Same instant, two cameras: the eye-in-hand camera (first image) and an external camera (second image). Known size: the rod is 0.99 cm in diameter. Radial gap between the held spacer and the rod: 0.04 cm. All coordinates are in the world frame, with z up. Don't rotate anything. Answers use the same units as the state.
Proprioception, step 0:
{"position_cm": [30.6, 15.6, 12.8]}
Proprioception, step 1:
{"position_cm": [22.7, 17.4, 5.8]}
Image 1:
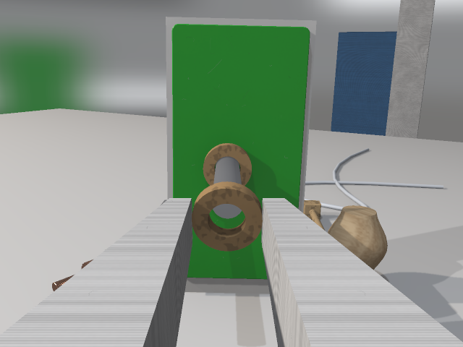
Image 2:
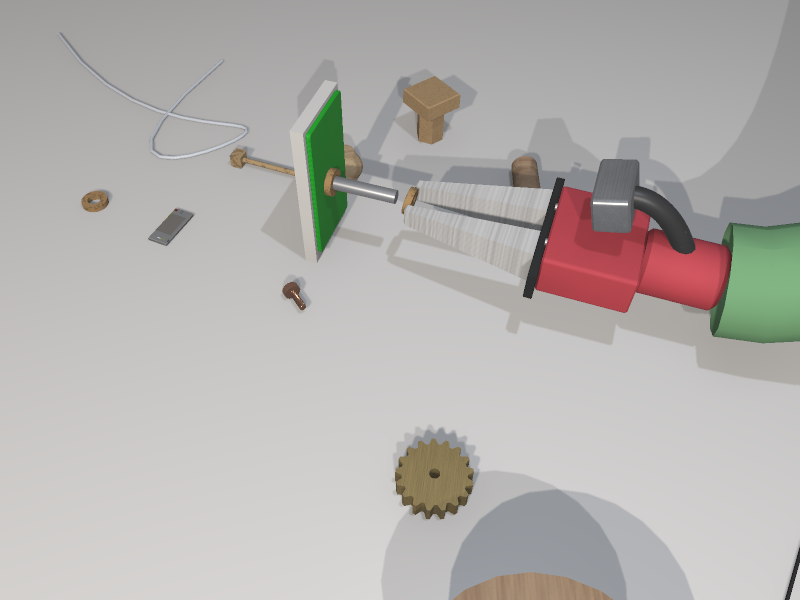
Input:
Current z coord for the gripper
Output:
5.8 cm

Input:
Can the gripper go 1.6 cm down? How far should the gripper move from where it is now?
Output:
[0.0, 0.0, -1.6]

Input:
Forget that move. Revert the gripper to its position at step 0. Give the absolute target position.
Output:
[30.6, 15.6, 12.8]
